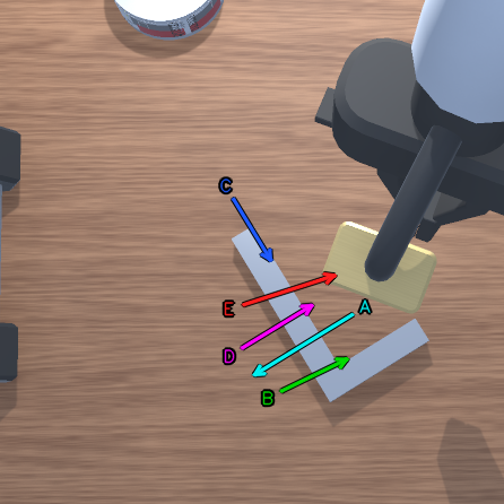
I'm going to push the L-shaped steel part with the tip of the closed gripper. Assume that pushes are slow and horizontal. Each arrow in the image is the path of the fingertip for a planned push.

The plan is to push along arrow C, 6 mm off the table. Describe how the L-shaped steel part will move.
It slides along with almost no turn.
